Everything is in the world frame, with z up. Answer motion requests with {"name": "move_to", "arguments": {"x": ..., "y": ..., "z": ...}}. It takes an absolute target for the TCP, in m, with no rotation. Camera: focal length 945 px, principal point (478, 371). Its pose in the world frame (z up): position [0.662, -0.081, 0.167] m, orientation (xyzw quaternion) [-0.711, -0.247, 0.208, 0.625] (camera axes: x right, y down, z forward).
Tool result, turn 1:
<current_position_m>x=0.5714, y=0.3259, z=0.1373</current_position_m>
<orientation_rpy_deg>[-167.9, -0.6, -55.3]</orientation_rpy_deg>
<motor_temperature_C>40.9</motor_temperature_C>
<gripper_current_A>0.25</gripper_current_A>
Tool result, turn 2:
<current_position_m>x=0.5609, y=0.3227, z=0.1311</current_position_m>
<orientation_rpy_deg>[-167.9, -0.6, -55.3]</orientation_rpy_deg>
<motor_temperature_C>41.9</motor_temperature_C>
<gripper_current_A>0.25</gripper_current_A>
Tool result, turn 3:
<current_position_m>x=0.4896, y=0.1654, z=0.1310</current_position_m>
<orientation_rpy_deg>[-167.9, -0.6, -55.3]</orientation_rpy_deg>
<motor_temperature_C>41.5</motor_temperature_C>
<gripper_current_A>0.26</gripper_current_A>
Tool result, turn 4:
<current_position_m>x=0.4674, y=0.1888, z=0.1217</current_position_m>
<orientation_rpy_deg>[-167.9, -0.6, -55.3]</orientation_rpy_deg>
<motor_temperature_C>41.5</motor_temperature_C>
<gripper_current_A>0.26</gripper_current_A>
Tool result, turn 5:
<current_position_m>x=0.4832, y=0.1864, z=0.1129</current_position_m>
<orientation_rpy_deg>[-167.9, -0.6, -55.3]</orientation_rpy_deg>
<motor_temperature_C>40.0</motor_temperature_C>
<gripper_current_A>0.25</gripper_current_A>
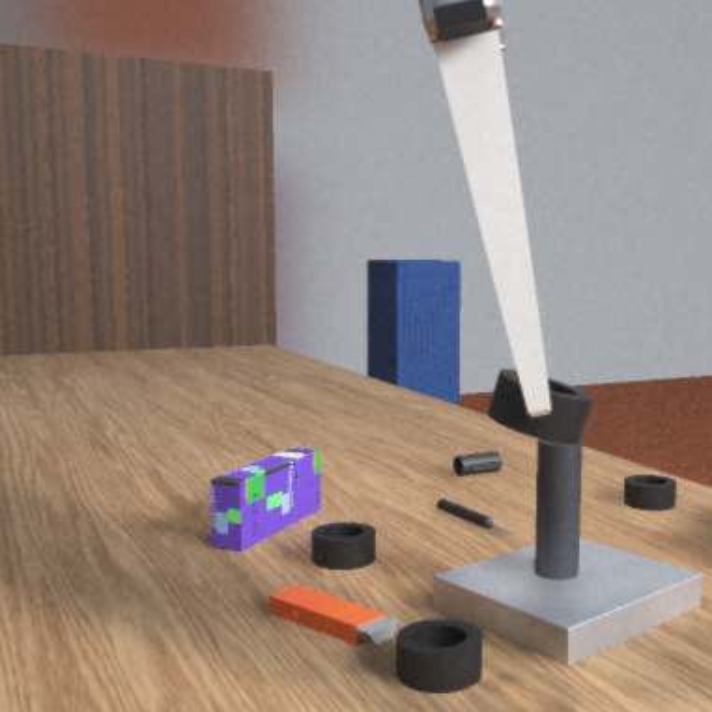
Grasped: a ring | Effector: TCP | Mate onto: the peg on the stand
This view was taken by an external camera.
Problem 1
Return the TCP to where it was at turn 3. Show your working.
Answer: Now at x=0.4832, y=0.1864, z=0.1129
Move by x=0.0064, y=-0.0210, z=0.0181
x: 0.4832 + 0.0064 = 0.4896
y: 0.1864 - 0.0210 = 0.1654
z: 0.1129 + 0.0181 = 0.1310
Answer: {"name": "move_to", "arguments": {"x": 0.4896, "y": 0.1654, "z": 0.1310}}
